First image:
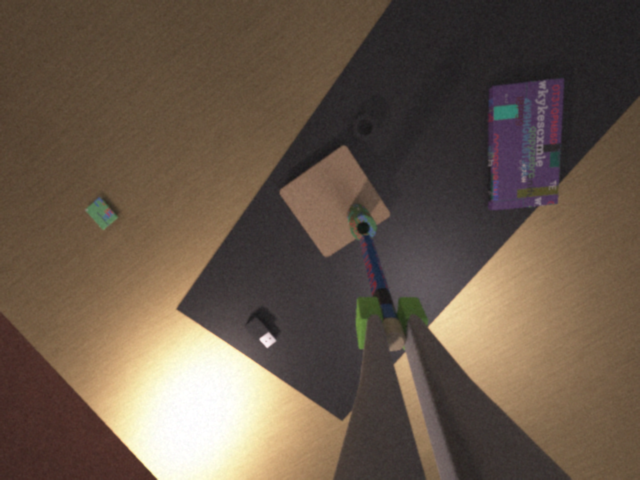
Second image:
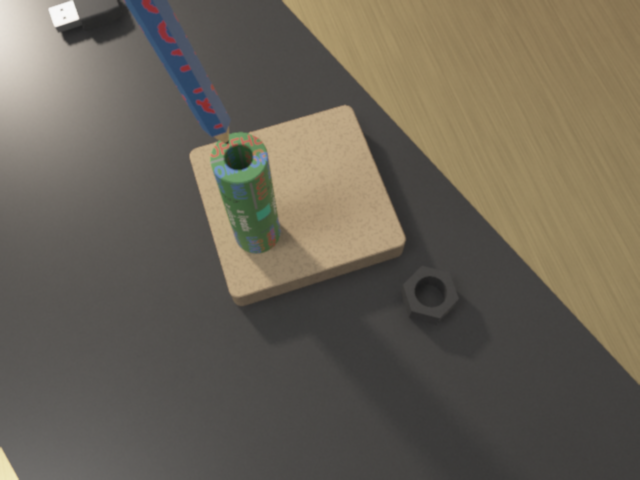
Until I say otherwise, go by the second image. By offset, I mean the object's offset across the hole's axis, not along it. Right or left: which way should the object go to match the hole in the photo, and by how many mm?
Right, 2.4 mm

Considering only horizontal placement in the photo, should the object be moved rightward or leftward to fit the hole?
It should be moved rightward.

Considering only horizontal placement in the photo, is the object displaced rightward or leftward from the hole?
It's displaced leftward.

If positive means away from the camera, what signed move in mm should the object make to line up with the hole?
-1.3 mm

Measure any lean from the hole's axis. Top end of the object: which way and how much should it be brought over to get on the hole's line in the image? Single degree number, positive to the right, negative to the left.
9°

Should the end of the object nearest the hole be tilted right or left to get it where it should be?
left

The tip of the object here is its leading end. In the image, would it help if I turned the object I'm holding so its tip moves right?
No

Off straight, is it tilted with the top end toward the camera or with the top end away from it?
Top away

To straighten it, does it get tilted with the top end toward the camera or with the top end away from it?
Top toward
